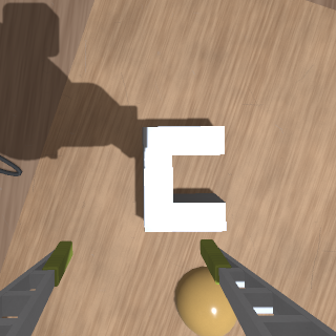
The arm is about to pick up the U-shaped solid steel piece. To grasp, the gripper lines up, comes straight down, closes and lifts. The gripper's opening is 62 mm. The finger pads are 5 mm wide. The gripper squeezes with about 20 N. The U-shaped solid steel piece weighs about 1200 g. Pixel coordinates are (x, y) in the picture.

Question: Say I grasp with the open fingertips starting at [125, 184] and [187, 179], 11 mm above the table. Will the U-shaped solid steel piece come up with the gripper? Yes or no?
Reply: Yes
